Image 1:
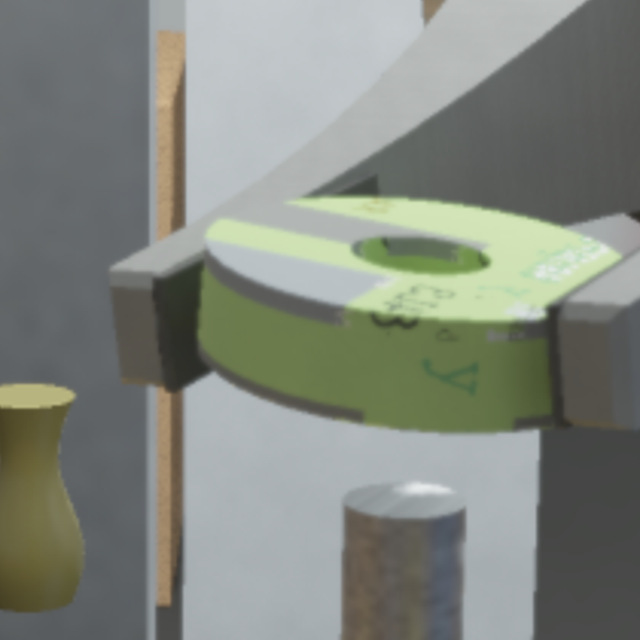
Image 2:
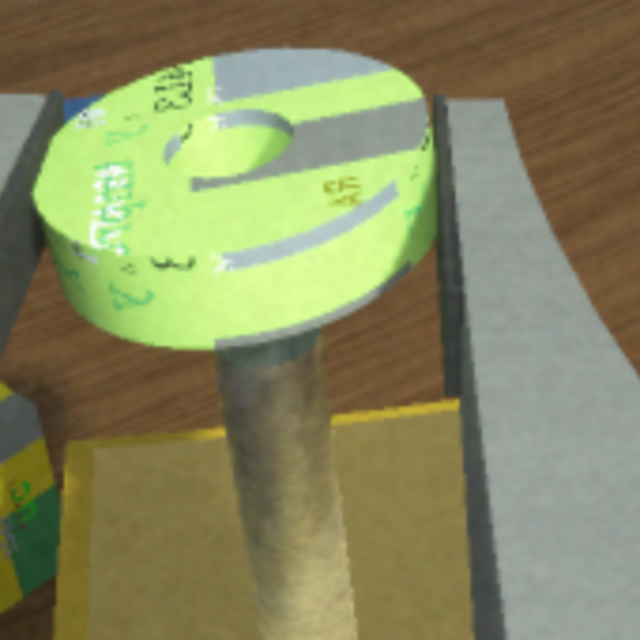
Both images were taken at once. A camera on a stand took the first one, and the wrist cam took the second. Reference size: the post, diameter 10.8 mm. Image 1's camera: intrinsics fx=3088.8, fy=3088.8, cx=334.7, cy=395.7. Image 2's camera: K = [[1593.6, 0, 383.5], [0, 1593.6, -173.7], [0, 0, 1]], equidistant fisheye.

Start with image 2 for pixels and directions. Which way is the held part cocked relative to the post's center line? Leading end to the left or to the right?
right
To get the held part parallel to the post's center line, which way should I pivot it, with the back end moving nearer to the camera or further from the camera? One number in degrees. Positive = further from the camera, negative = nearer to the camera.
-2
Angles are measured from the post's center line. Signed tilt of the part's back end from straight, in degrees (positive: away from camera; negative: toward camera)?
+2°
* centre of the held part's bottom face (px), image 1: (410, 364)
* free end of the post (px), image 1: (404, 500)
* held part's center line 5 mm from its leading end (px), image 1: (415, 308)
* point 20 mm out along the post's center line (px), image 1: (410, 276)
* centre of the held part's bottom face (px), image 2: (249, 231)
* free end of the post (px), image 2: (265, 333)
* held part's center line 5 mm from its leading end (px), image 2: (238, 186)
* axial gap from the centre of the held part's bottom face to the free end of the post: 12 mm
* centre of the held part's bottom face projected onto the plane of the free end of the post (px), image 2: (263, 333)
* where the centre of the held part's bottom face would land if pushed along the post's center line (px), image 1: (406, 500)
